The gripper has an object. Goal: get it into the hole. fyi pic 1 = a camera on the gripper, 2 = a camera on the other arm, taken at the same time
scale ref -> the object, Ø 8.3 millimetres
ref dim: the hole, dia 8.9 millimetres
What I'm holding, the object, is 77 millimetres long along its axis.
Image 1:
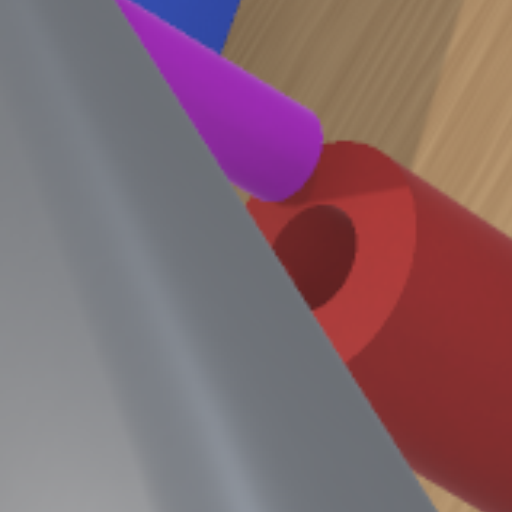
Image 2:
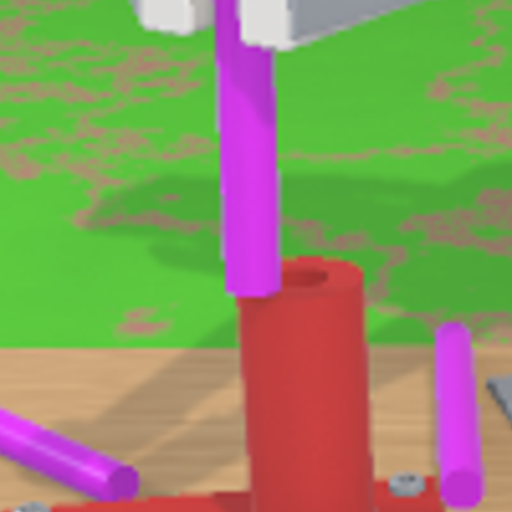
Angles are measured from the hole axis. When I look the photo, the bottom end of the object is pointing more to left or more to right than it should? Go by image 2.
left
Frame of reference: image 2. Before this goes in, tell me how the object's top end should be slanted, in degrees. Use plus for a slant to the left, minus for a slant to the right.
+1.6°
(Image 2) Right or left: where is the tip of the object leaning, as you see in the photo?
left
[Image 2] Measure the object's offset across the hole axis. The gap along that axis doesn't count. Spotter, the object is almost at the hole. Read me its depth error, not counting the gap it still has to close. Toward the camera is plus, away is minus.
+6 mm
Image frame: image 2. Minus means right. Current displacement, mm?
7 mm
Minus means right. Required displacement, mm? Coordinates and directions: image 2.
-7 mm
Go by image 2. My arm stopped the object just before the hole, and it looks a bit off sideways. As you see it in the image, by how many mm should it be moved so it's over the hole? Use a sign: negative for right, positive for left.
-7 mm
